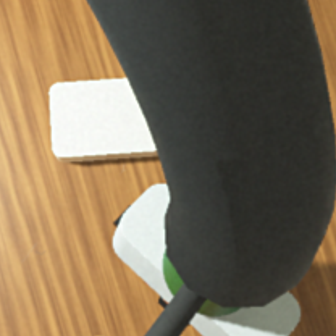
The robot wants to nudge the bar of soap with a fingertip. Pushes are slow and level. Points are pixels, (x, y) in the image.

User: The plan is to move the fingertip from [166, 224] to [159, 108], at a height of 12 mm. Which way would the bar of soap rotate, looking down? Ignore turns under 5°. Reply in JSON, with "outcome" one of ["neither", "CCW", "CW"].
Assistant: {"outcome": "CCW"}
